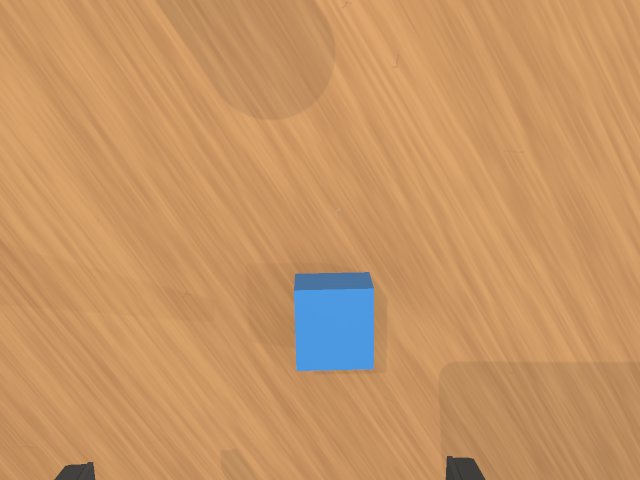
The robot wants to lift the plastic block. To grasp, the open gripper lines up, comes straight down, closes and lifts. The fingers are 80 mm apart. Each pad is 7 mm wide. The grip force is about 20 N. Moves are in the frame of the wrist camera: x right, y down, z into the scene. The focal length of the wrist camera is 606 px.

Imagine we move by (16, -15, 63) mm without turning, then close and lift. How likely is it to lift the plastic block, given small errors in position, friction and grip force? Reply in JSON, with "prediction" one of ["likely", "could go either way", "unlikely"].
{"prediction": "could go either way"}
